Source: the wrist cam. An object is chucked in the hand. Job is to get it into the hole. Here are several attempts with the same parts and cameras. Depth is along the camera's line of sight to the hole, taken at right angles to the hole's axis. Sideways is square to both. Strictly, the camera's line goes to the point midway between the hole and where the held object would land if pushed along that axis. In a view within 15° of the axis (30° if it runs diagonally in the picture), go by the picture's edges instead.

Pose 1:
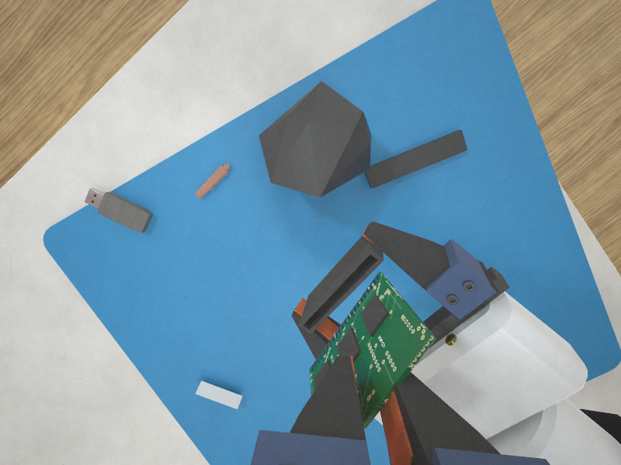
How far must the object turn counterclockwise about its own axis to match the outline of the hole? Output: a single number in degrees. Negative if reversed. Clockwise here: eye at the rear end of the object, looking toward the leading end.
-3
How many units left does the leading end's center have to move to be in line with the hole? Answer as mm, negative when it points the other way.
4.3
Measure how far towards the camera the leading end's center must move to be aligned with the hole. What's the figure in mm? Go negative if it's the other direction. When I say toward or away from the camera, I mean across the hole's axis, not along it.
-2.2
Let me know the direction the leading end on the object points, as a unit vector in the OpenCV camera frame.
[-0.05, -0.21, 0.98]

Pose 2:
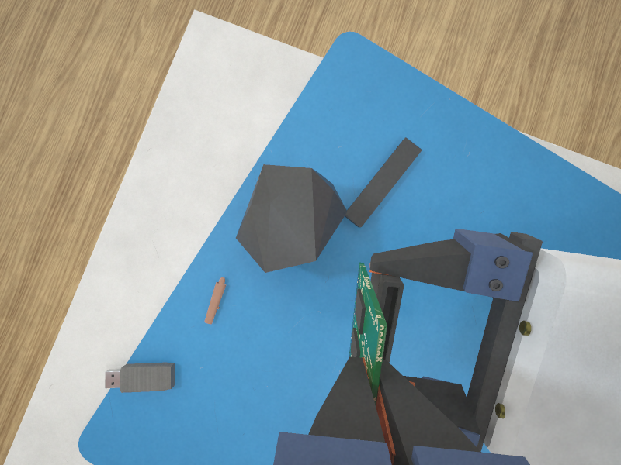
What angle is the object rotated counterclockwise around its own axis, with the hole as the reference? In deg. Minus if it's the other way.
2
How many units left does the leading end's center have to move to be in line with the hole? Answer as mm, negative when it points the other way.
-7.7
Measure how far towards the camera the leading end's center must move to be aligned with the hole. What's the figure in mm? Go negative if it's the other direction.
-12.8
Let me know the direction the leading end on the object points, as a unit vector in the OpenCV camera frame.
[0.05, -0.22, 0.97]

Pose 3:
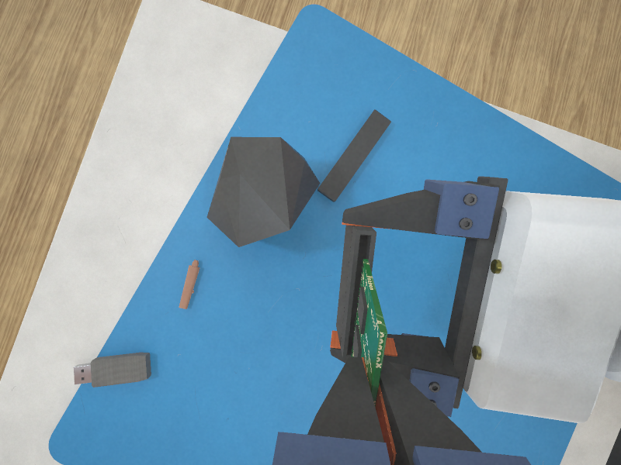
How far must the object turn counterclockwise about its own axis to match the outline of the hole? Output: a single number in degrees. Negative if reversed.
0
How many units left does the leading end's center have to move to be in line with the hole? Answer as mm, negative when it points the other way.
-2.7
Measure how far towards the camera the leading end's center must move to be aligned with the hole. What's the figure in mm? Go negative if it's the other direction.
5.5
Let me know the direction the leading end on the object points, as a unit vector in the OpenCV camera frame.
[0.08, -0.29, 0.95]

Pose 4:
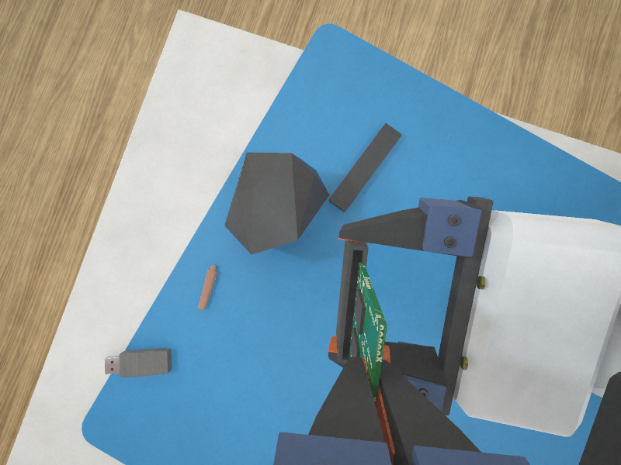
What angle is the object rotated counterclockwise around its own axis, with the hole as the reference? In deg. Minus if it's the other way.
0
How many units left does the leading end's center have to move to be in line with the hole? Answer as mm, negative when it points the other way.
0.0
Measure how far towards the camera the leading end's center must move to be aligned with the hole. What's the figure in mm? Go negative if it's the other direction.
0.0
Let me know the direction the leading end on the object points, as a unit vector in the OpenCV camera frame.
[0.05, -0.22, 0.97]

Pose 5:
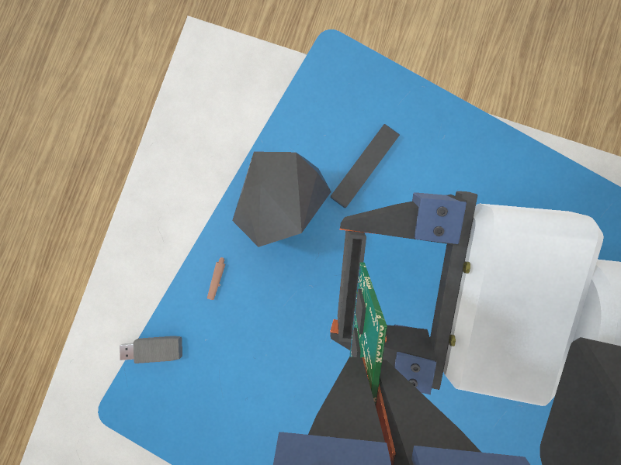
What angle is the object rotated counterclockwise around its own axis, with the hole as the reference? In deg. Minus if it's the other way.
0
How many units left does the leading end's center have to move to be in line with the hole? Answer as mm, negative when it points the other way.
-0.8
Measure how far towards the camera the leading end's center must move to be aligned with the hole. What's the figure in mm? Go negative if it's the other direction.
0.5
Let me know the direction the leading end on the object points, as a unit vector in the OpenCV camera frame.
[0.06, -0.23, 0.97]

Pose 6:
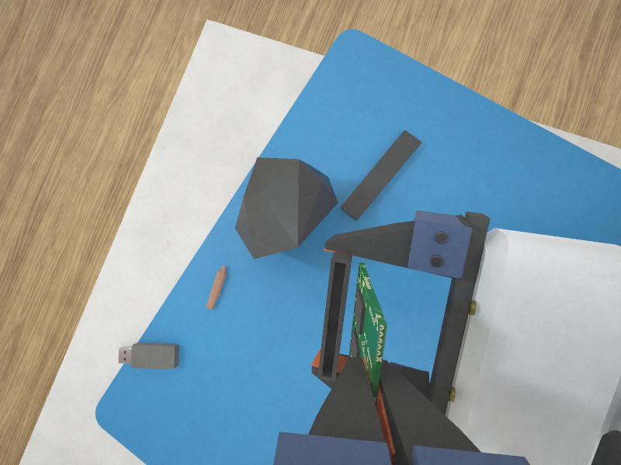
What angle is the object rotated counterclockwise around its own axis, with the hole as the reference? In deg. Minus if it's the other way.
1
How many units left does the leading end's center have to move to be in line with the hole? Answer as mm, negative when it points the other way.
7.8
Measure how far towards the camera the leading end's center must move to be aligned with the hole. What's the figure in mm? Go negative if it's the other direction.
-3.8
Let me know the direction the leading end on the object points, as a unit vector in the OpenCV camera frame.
[0.05, -0.22, 0.97]

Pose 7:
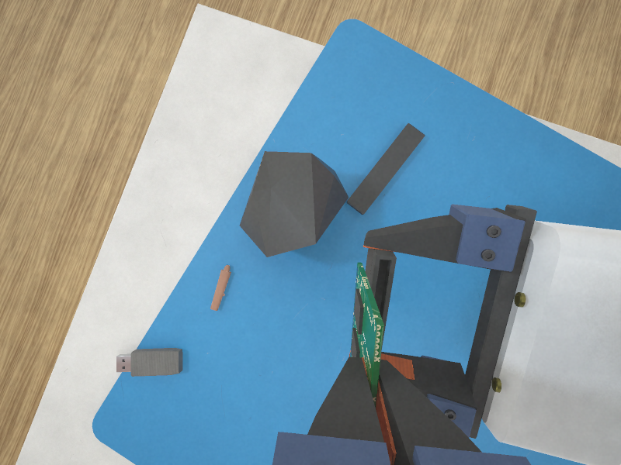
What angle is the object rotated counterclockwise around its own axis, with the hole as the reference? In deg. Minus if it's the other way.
3
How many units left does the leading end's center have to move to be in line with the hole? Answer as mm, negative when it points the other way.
-8.0
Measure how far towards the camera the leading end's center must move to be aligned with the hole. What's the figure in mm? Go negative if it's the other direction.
-2.8
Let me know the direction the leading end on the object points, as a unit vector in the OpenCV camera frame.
[0.05, -0.22, 0.97]

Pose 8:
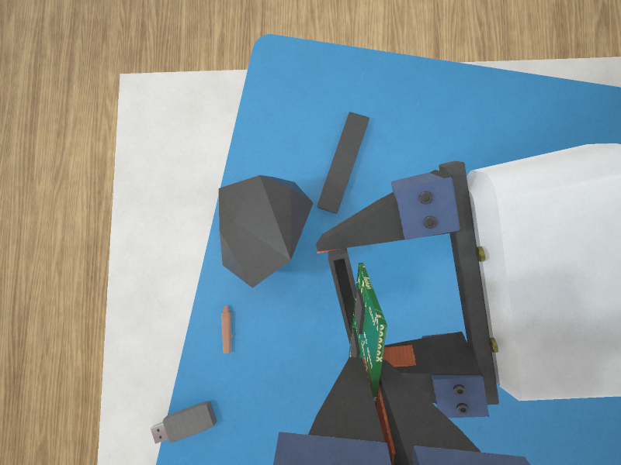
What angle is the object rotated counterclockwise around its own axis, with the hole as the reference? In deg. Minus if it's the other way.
-18
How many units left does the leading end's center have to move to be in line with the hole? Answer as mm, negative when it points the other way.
0.1
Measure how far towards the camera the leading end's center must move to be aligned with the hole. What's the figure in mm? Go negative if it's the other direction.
0.4
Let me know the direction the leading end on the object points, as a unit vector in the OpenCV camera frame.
[0.05, -0.22, 0.97]
